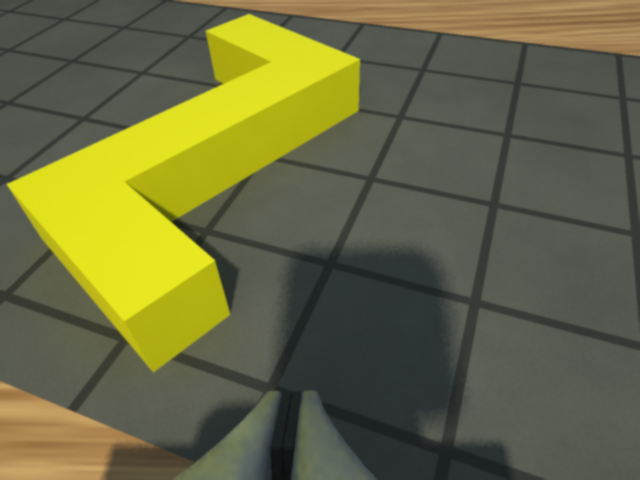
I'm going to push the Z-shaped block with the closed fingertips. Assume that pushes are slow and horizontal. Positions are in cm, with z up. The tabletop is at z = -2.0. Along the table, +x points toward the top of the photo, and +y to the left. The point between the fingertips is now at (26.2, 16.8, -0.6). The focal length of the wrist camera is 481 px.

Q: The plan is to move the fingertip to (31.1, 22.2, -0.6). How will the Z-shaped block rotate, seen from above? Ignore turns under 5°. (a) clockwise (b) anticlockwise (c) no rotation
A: a
